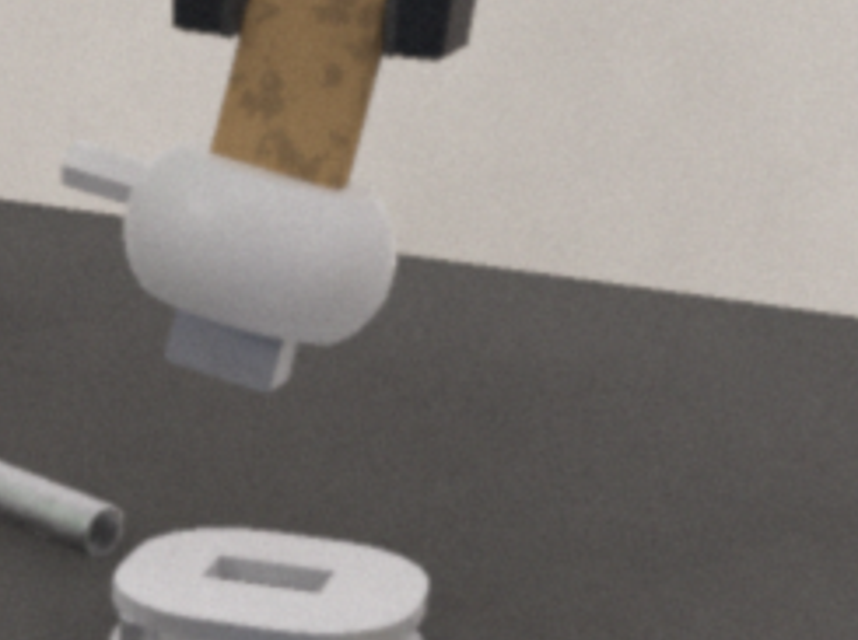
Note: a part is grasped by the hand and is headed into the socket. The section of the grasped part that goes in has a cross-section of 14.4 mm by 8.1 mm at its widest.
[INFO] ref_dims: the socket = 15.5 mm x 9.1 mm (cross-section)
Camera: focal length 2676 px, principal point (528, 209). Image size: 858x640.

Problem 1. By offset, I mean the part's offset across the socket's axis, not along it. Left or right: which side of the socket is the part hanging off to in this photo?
left
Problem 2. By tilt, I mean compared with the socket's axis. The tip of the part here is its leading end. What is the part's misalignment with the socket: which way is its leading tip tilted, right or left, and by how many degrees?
Left, 10 degrees
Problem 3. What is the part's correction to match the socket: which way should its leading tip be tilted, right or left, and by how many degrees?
Right, 10 degrees
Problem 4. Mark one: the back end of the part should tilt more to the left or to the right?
left
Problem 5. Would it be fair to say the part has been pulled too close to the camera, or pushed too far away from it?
pushed
